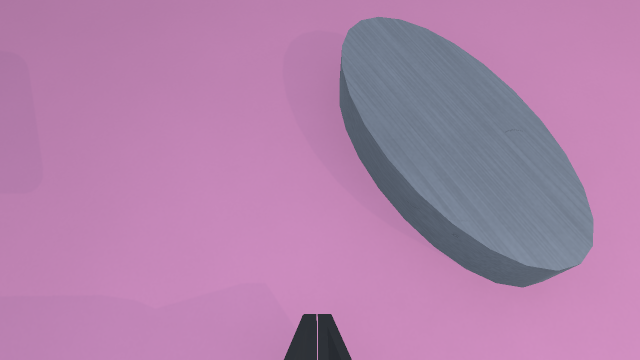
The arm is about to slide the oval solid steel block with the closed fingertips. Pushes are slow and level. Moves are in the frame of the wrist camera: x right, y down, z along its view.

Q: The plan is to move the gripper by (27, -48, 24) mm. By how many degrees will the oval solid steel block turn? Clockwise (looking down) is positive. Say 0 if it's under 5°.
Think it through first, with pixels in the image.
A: The push goes from (317, 348) to (422, 125).
In the image, it goes mostly up.
The center of mass is at (444, 140).
The push's line passes left of the center of mass.
Pushing up, left of the center of mass, turns it clockwise.
Answer: 26
